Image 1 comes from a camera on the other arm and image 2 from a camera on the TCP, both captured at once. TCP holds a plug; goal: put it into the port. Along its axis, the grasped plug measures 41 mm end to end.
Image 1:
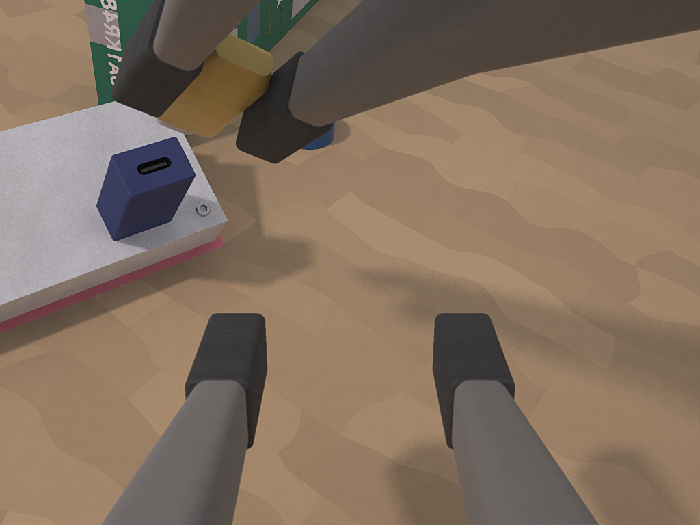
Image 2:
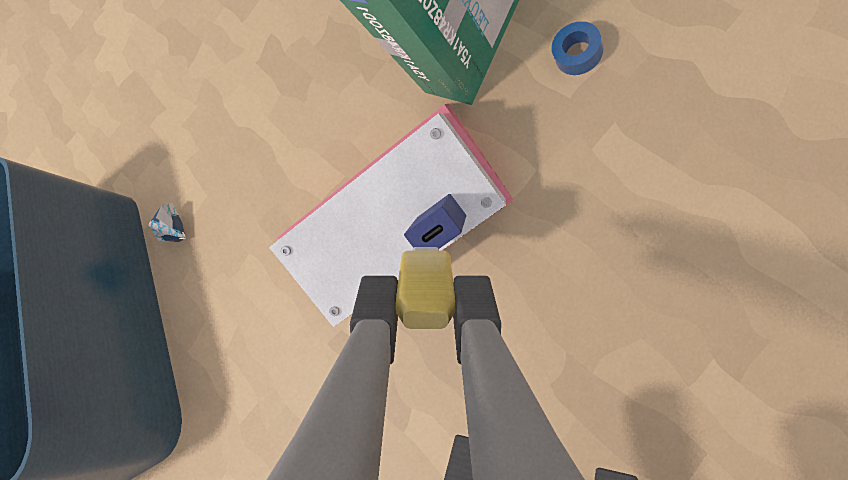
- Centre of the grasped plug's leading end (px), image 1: (174, 125)
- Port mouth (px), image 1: (154, 165)
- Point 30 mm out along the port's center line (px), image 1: (180, 103)
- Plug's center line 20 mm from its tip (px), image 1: (205, 94)
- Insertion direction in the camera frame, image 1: [-0.39, 0.32, 0.86]
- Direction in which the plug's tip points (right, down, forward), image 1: [-0.49, 0.15, 0.86]
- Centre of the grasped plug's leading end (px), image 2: (425, 250)
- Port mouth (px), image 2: (432, 233)
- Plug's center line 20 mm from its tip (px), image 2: (425, 279)
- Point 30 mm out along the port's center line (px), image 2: (420, 256)
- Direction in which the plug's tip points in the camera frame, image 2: [0.00, -0.38, 0.92]
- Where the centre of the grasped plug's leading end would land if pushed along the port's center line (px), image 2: (433, 234)
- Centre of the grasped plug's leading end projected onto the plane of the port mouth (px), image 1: (156, 167)
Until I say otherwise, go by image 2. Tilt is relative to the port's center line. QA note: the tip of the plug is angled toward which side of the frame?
Left
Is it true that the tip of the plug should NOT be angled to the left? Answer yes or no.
yes
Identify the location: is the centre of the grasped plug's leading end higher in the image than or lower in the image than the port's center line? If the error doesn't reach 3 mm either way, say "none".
none
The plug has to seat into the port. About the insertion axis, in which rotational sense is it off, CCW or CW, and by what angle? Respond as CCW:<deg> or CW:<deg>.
CW:38
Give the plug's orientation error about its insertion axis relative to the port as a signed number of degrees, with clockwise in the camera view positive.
38°
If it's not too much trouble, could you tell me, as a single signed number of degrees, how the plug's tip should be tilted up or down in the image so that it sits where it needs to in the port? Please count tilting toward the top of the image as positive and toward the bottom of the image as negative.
-9°
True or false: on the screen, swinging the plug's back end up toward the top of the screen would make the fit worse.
False
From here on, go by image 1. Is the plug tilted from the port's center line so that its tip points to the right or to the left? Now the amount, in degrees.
9 degrees left
